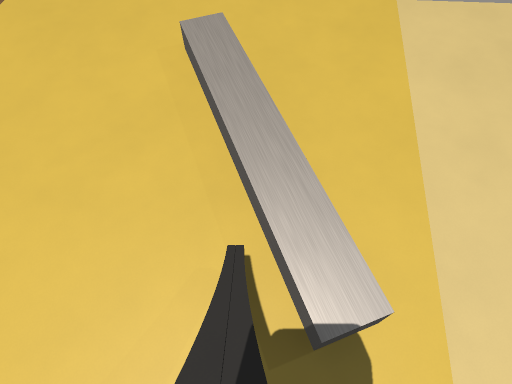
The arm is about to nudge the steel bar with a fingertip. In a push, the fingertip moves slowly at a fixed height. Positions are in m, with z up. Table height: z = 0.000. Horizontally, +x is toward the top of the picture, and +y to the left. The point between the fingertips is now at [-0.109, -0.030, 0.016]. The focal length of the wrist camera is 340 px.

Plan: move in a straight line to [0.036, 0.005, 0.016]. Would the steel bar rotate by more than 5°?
No.

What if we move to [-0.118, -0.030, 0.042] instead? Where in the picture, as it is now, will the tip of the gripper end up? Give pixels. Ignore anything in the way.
[232, 249]

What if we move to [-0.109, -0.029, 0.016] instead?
[234, 252]

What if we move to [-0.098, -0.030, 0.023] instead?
[234, 227]
